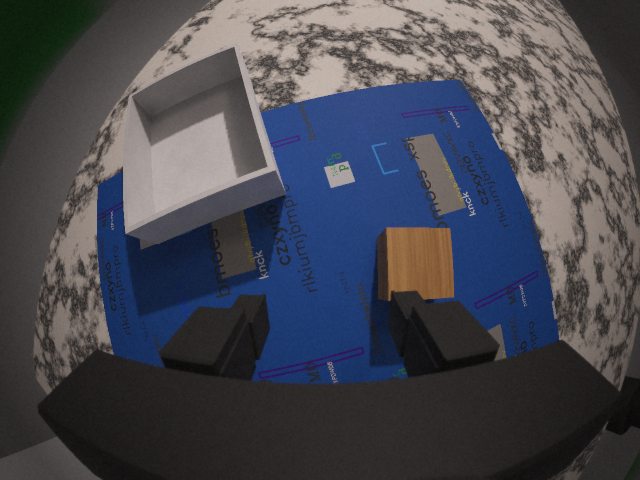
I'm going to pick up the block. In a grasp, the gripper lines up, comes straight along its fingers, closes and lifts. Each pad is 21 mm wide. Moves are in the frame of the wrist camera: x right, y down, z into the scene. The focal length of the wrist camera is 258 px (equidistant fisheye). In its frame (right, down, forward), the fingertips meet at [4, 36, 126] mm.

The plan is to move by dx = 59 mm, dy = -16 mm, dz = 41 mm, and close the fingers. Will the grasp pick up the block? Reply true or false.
true
